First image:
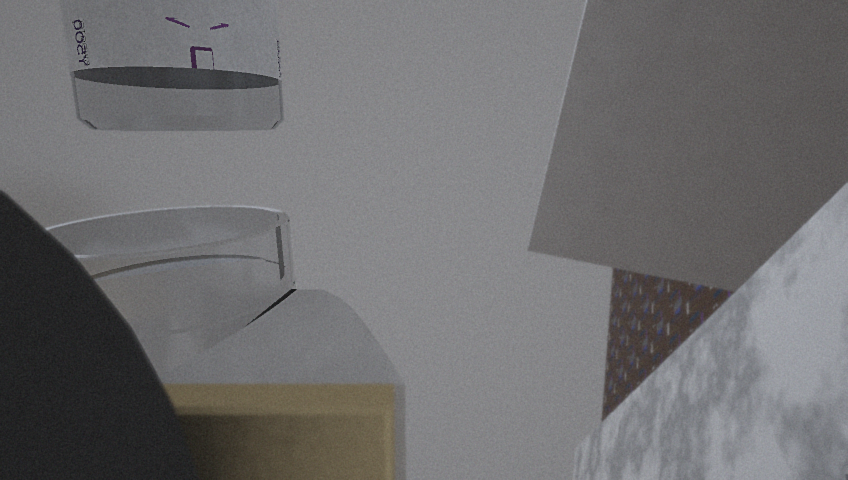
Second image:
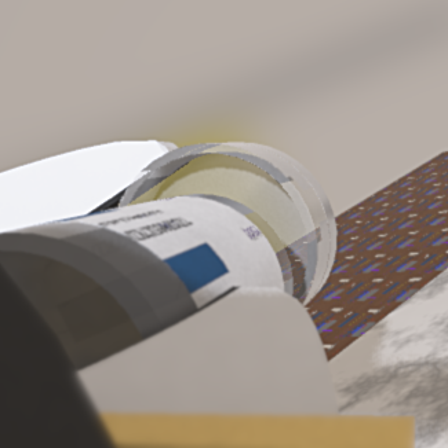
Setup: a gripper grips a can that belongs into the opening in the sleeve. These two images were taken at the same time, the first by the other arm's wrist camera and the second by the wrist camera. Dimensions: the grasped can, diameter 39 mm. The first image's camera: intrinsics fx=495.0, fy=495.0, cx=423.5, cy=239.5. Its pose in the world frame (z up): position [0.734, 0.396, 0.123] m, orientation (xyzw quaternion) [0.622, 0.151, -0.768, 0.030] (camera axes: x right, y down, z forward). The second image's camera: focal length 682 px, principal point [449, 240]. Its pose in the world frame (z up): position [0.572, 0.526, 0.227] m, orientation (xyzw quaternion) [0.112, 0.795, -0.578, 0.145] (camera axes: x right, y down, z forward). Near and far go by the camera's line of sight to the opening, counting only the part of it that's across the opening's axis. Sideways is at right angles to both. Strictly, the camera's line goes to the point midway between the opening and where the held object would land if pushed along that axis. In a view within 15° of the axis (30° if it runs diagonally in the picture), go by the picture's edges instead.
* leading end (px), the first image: [189, 129]
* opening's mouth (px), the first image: [164, 225]
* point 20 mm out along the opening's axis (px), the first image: [149, 130]
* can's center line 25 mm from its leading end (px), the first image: [176, 2]
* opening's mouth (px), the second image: [214, 248]
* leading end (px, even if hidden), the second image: [208, 279]
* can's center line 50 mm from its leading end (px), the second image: [88, 346]
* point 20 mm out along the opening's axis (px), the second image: [179, 263]
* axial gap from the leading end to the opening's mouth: 20 mm
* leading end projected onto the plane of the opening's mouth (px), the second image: [239, 263]
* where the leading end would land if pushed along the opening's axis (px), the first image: [201, 221]

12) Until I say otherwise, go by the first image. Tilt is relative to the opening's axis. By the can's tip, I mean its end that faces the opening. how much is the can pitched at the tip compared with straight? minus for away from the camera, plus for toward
+2°

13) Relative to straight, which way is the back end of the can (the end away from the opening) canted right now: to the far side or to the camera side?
Far side

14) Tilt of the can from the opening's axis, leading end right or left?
left

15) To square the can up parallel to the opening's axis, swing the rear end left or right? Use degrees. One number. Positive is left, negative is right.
2
